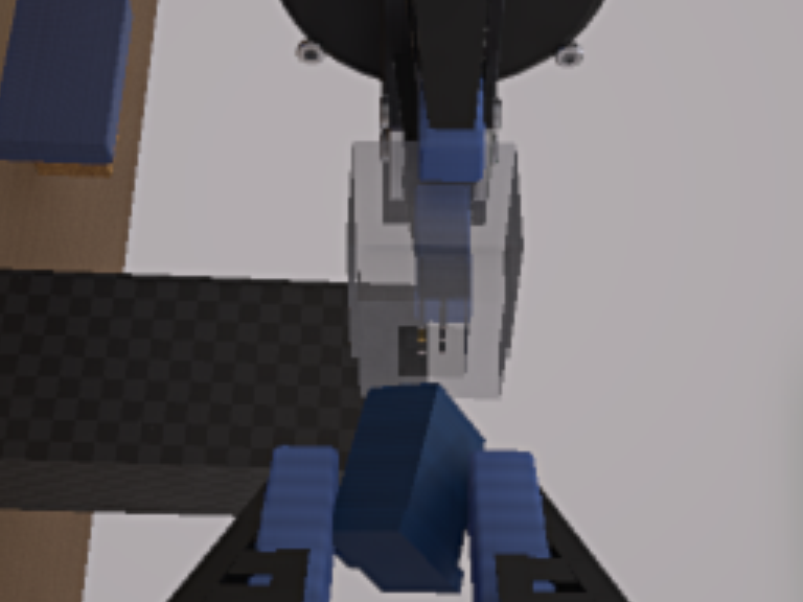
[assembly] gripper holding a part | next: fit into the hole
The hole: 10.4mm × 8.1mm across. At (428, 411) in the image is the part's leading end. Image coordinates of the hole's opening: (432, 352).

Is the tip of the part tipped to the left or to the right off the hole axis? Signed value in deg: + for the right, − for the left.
13
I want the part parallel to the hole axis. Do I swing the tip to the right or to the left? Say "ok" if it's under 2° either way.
left
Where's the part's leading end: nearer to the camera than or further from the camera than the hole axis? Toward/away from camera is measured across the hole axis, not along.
nearer
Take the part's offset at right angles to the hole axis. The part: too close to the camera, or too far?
Too close
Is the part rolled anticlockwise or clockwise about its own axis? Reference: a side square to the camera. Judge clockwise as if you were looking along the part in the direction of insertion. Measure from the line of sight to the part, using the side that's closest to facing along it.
anticlockwise
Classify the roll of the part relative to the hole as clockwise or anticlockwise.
anticlockwise
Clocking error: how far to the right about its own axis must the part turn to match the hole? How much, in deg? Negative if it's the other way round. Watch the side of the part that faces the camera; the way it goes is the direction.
29
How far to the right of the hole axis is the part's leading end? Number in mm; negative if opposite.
0
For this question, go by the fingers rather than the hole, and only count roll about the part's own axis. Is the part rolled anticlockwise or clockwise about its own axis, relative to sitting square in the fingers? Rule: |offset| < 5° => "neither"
anticlockwise
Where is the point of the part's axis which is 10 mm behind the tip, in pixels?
(403, 509)
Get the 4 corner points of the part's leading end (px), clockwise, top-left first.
(369, 385), (439, 379), (486, 437), (417, 440)
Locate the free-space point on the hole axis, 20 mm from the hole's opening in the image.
(433, 507)
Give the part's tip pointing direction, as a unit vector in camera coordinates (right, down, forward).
[0.24, -0.74, 0.62]
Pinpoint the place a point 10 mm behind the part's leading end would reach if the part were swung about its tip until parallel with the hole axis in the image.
(428, 510)
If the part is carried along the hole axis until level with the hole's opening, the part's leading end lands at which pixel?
(428, 238)
